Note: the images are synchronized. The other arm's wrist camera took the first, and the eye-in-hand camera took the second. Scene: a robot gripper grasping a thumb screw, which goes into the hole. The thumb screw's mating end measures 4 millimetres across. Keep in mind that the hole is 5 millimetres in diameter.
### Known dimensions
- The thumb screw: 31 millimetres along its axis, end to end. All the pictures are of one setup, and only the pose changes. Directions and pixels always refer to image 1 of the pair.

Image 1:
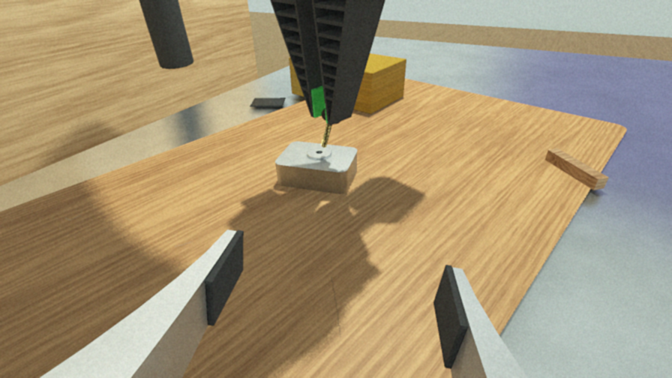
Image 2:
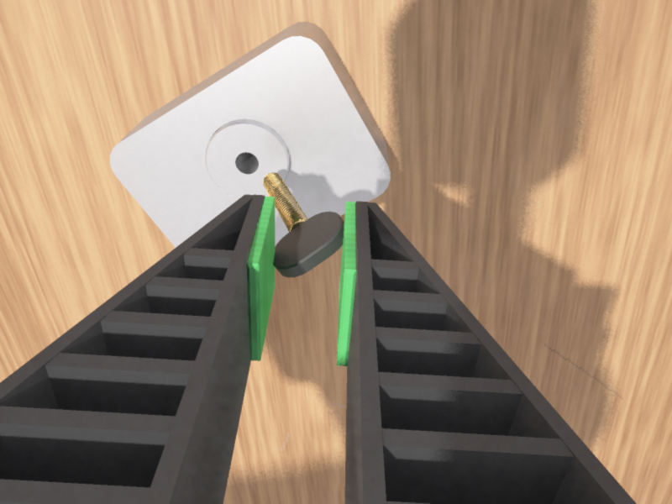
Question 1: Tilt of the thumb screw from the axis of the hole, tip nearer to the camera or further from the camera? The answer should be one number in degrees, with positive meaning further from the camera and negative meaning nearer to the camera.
15

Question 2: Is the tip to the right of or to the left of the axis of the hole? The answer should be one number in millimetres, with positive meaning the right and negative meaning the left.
3

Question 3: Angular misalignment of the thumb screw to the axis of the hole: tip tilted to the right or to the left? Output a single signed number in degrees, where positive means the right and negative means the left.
-13
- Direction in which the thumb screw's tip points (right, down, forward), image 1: [-0.21, 0.65, 0.73]
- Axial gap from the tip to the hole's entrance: 7 mm

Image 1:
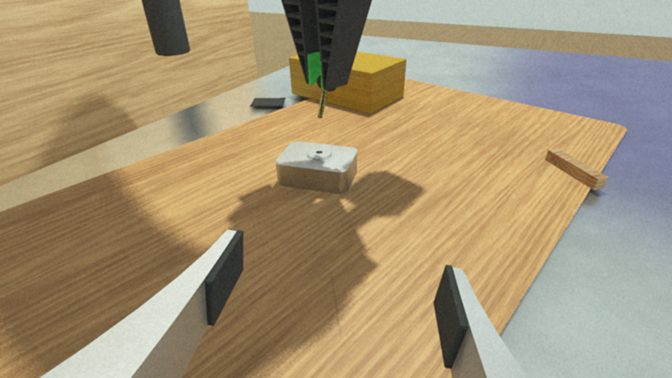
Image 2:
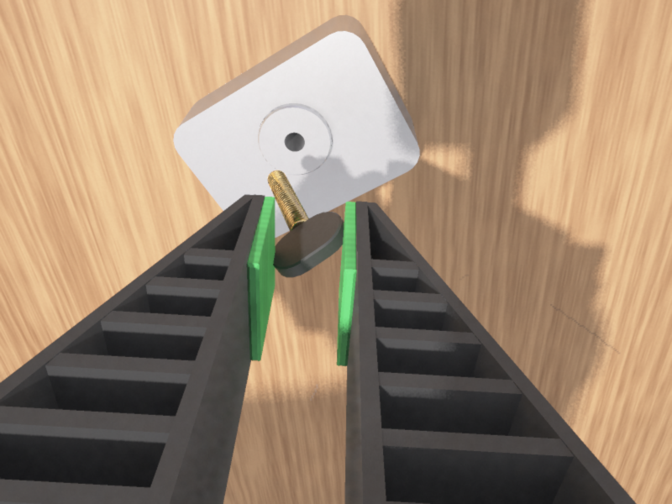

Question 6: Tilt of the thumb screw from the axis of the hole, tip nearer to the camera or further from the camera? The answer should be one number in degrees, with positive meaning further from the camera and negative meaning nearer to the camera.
13

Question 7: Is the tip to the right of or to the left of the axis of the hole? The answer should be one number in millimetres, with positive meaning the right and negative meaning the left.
1

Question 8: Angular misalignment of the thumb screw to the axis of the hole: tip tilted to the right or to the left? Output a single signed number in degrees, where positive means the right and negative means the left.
-13
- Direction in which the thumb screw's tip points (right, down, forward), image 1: [-0.21, 0.69, 0.69]
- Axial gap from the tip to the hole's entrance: 26 mm

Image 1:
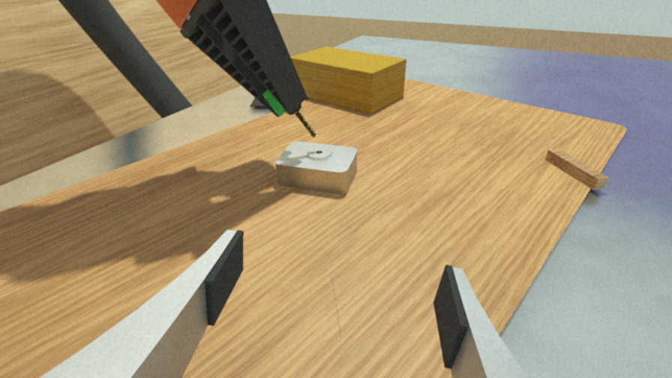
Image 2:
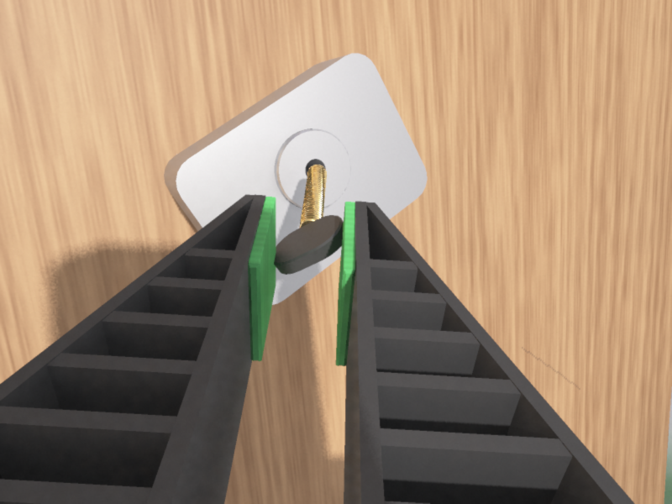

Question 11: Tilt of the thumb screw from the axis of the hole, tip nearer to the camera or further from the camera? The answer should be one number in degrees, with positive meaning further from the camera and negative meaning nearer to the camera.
-6

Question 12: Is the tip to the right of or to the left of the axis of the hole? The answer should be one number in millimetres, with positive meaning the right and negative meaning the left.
-3

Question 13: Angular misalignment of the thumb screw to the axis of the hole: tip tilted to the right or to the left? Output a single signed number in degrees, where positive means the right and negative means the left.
33
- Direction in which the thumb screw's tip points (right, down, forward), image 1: [0.57, 0.72, 0.41]
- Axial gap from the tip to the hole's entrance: 11 mm
